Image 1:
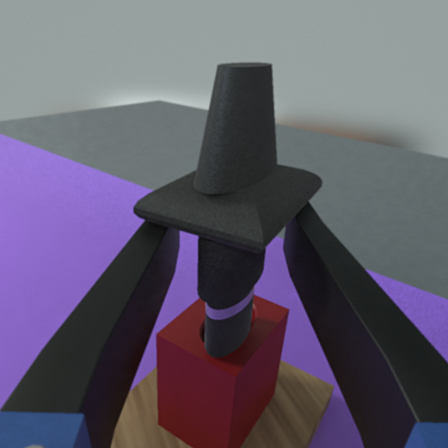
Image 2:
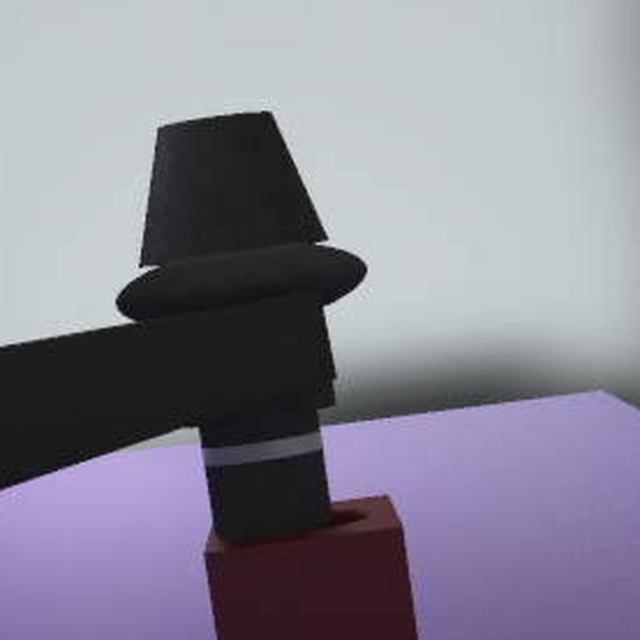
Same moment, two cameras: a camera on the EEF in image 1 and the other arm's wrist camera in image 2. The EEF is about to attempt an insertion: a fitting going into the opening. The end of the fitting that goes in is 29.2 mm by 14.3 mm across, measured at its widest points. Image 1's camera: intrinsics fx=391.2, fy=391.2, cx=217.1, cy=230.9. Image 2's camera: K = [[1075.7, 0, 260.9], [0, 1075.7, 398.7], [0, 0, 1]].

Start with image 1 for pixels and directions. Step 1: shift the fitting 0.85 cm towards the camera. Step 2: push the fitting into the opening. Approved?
No. That move goes the wrong way. Roll the fitting 4° clockwise, as seen from its top. Shift the fitting 0.85 cm away from the camera. Then guide it straight in.

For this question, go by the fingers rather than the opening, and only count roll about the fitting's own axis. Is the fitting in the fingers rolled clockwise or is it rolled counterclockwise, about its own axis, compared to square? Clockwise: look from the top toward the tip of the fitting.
Clockwise
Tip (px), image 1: (228, 334)
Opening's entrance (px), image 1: (229, 321)
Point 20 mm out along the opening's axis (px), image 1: (233, 281)
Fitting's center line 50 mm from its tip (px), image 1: (236, 221)
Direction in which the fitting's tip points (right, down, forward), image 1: [-0.04, 0.89, 0.45]
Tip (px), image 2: (274, 529)
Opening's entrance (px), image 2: (304, 522)
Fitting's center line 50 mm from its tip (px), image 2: (244, 326)
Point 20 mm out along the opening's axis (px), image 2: (293, 443)
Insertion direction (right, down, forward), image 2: [0.14, 0.98, 0.11]
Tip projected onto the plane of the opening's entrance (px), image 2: (274, 530)
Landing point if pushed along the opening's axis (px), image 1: (228, 335)

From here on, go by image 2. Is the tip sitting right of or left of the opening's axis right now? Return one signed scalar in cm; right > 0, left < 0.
-0.76

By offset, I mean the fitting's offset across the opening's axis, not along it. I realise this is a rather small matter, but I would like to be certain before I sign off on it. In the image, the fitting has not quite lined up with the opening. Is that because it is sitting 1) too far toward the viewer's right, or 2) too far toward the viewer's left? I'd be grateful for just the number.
2
